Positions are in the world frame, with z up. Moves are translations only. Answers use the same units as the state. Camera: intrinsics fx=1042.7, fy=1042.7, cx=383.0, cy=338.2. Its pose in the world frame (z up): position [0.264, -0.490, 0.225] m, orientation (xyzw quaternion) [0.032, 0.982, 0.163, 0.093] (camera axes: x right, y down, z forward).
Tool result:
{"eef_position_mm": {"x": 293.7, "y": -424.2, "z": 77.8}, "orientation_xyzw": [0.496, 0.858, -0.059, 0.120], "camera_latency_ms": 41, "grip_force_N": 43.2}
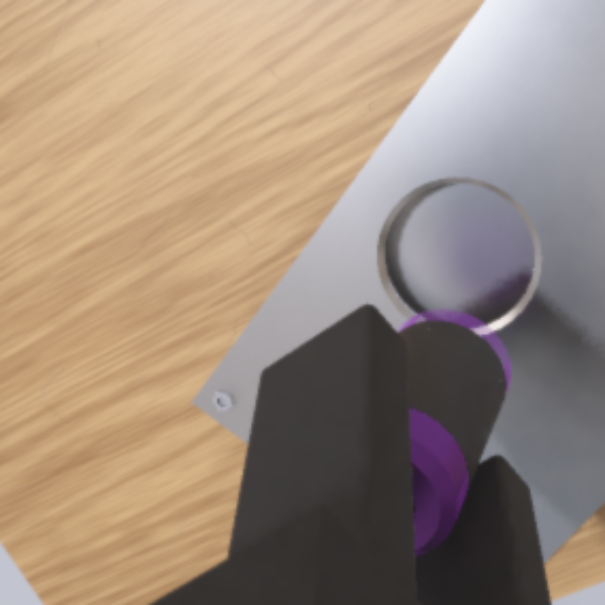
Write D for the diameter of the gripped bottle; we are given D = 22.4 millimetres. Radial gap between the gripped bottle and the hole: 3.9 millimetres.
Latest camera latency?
41 ms
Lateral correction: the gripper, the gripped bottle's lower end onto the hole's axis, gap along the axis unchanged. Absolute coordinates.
{"x": 294.5, "y": -436.0, "z": 77.8}
